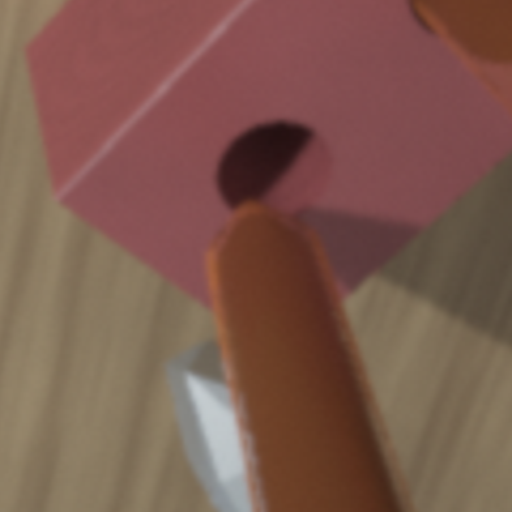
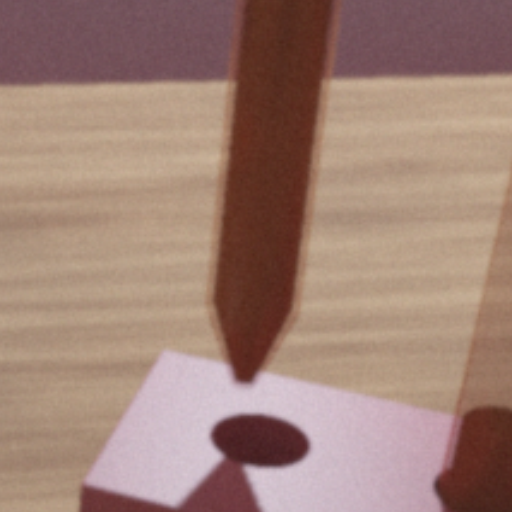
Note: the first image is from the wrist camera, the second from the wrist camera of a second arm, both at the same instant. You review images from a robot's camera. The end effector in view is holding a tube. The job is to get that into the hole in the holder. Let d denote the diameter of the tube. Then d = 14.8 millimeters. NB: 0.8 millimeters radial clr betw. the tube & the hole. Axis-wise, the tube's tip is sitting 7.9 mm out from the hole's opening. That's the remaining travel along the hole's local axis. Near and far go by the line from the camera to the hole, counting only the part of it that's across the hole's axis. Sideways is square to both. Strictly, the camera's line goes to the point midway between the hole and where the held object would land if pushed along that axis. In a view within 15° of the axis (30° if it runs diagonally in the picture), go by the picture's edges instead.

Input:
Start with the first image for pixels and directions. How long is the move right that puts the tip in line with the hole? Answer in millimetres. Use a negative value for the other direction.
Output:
5
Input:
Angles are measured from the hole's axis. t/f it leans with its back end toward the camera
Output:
true
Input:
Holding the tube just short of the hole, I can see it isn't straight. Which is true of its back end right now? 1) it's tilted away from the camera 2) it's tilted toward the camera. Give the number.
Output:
2
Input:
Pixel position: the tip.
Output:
(251, 212)
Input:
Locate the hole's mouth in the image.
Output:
(274, 172)
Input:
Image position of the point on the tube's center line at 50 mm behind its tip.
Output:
(314, 445)
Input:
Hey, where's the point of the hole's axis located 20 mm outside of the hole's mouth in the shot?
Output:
(312, 247)
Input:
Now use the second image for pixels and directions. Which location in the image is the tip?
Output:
(243, 384)
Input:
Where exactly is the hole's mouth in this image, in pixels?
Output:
(260, 440)
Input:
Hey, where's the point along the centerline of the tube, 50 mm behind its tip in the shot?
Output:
(279, 76)
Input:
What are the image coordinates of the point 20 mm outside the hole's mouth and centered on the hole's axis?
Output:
(276, 332)
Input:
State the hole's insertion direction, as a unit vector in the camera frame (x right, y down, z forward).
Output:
[-0.05, 0.83, 0.56]
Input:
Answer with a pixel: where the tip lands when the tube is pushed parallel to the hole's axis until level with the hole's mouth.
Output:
(237, 425)
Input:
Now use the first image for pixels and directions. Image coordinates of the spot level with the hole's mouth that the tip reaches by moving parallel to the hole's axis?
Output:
(238, 184)
